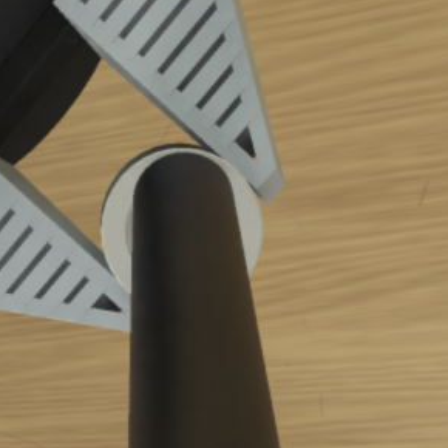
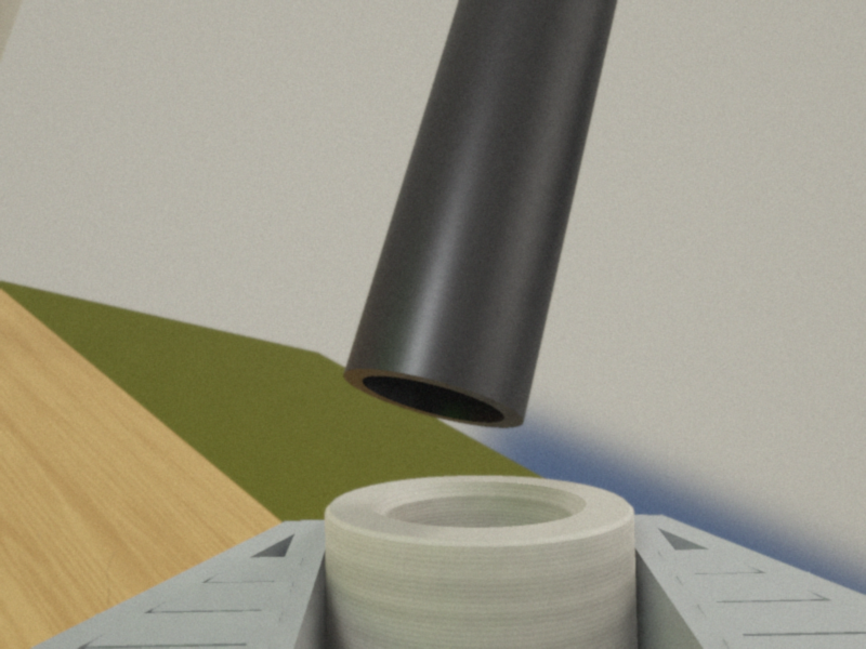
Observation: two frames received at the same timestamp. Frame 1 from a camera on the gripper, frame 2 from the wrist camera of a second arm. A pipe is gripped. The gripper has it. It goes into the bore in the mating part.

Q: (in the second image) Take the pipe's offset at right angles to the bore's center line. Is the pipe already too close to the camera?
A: Yes

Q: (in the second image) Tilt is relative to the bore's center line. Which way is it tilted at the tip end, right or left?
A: left

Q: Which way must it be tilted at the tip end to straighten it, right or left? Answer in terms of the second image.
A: right

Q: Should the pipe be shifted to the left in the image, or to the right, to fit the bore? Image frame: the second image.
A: It should be shifted to the right.

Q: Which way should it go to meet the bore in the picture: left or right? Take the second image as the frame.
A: Right

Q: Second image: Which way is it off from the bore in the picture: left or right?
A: Left

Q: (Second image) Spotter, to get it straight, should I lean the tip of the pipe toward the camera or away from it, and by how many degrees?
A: Away from the camera, 16°

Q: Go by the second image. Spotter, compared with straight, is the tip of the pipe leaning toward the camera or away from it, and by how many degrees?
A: Toward the camera, 16°

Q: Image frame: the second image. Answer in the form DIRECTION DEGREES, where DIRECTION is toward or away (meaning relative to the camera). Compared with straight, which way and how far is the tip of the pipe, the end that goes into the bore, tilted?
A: toward 16
